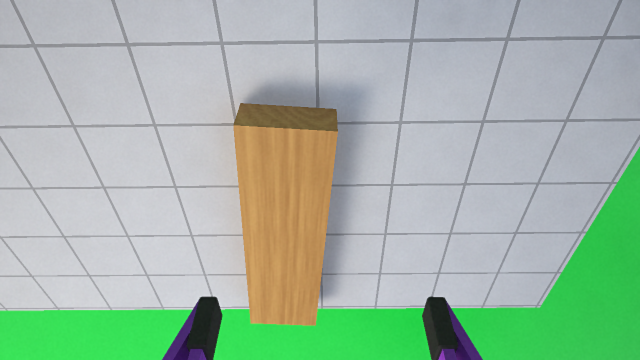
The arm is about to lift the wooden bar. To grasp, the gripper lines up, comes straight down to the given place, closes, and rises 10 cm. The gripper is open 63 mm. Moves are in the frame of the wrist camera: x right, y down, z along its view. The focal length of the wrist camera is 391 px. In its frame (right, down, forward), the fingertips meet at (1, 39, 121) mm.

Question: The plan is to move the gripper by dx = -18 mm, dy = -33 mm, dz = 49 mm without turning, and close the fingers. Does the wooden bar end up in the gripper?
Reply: No.

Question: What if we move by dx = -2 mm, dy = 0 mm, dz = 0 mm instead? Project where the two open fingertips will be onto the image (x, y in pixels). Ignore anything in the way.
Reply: (215, 306) and (418, 306)

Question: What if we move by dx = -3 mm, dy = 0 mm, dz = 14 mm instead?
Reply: (221, 293) and (404, 293)

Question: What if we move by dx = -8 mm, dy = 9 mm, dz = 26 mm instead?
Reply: (217, 308) and (385, 308)

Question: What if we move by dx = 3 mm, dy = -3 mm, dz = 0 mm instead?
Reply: (231, 296) and (434, 296)

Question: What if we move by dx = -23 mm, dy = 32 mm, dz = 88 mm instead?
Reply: (219, 313) and (337, 313)

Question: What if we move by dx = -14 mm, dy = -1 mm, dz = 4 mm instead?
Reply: (179, 299) and (375, 299)

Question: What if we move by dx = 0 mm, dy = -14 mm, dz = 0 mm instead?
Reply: (220, 261) and (424, 261)
